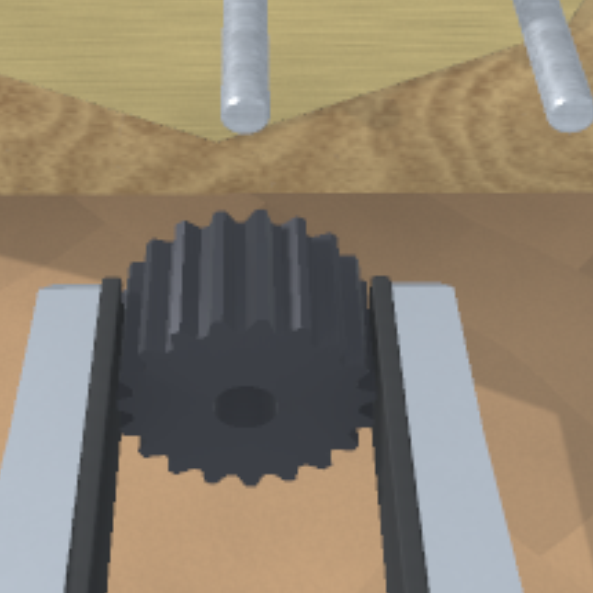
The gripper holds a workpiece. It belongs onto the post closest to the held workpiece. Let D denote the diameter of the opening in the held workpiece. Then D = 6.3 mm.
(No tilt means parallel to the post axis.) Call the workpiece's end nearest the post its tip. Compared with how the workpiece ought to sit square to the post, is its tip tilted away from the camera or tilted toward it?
Toward it

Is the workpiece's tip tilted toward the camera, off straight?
Yes.

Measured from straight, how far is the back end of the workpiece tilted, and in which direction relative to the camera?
2°, away from the camera
